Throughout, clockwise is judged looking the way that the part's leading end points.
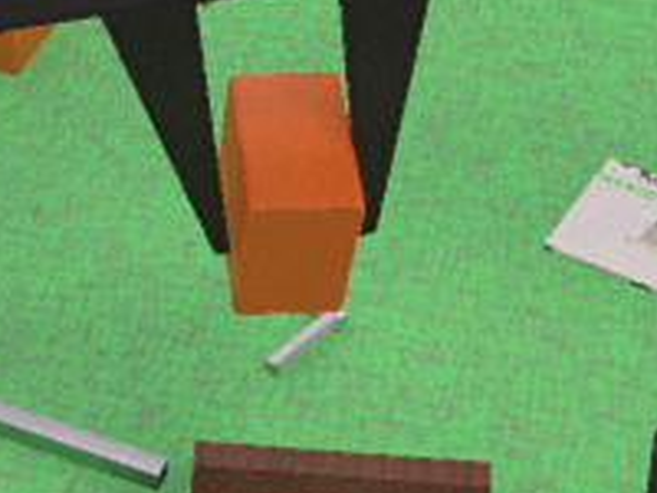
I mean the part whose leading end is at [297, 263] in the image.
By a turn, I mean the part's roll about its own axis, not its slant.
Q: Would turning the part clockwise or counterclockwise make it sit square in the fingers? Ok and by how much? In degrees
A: clockwise, 10 deg
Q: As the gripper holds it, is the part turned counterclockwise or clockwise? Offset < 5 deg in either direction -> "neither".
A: counterclockwise
